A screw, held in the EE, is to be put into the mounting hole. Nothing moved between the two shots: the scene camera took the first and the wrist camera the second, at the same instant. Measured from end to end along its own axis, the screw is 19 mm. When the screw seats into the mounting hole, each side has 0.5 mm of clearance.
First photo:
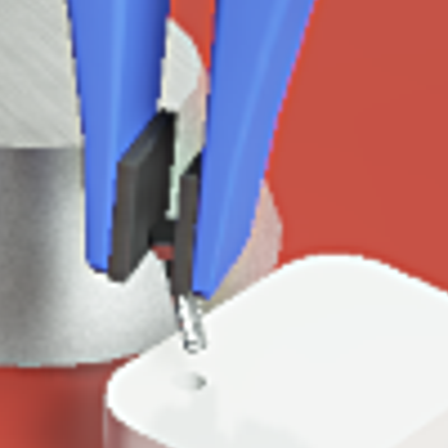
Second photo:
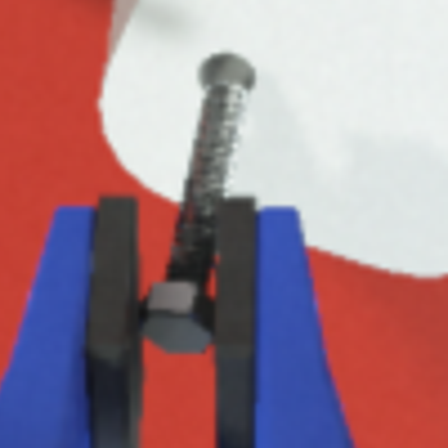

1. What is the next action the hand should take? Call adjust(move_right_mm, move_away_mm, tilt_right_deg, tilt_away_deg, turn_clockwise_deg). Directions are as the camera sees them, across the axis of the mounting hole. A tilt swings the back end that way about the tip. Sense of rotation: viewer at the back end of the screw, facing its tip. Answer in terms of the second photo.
adjust(-0.1, 1.5, 6, -16, 0)
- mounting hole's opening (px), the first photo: (189, 381)
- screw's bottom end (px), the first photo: (196, 345)
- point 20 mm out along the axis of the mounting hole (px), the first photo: (195, 234)
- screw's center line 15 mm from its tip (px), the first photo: (174, 254)
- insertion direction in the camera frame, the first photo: [-0.02, 0.86, 0.52]
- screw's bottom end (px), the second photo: (226, 93)
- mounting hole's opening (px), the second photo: (226, 76)
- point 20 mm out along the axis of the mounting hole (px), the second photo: (211, 272)
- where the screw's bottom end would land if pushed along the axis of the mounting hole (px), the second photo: (229, 57)
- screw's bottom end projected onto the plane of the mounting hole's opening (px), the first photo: (195, 374)
